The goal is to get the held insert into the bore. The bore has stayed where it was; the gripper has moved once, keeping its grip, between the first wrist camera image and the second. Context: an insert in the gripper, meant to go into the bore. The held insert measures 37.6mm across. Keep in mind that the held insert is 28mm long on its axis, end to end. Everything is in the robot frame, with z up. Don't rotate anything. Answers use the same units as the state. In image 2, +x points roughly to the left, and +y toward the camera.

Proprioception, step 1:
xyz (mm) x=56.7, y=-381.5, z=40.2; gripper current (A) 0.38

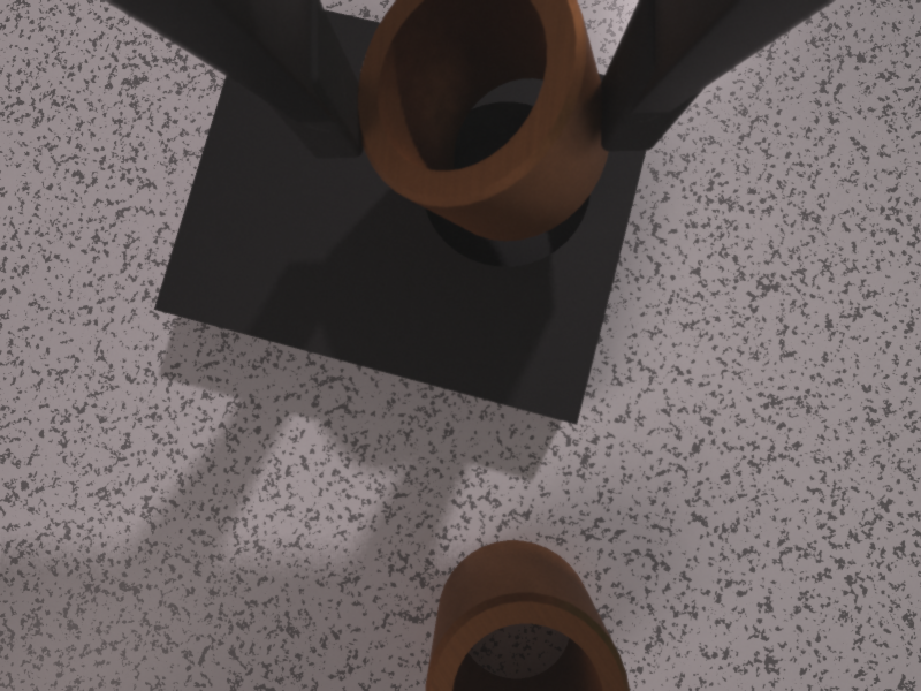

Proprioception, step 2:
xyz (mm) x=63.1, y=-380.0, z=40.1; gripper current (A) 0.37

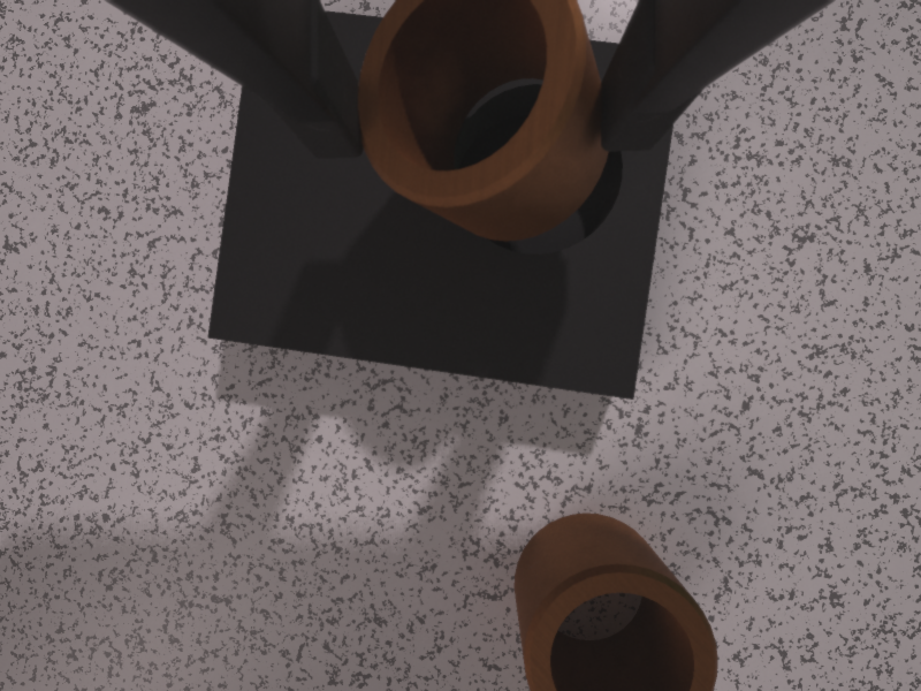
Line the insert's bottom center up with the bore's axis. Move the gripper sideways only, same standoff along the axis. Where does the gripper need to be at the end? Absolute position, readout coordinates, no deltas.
x=57.6, y=-379.8, z=40.1
